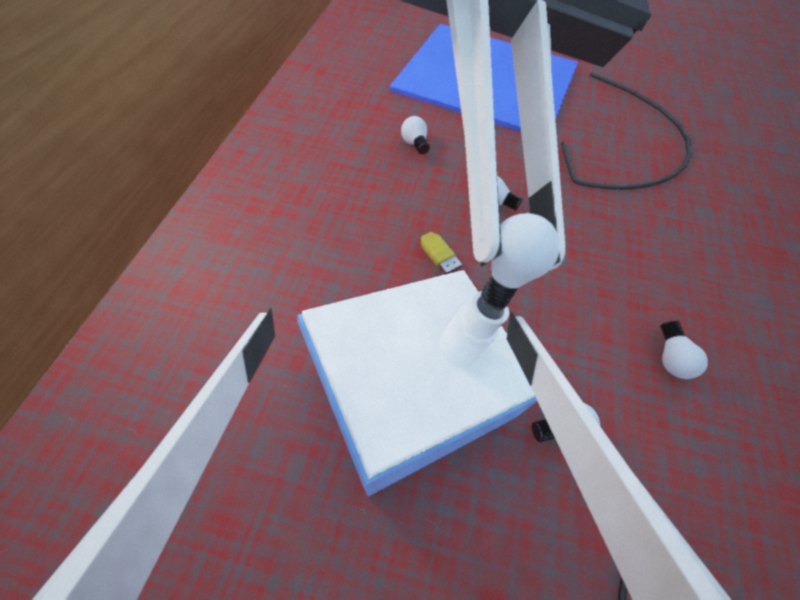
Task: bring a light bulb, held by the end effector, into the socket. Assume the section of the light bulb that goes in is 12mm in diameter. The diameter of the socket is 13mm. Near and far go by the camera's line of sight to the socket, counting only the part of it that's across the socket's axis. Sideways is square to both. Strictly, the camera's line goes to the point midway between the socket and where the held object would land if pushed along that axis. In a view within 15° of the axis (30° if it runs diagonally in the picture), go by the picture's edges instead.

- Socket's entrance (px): (490, 307)
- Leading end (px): (493, 300)
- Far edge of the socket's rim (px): (496, 298)
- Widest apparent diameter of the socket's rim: 31 px
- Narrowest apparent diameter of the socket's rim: 21 px
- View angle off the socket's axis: 44 degrees
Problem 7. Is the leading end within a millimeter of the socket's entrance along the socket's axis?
No
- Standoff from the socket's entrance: 9.6 mm
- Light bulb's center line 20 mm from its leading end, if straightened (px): (517, 268)
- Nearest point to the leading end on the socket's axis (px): (500, 294)
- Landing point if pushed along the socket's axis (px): (483, 313)
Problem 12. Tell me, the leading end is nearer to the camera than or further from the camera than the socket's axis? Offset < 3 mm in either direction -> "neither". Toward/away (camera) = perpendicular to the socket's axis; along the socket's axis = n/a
Nearer
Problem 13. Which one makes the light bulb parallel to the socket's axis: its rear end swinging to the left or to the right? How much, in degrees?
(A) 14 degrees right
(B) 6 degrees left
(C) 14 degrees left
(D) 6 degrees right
D
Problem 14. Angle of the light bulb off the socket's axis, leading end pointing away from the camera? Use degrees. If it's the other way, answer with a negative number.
-10
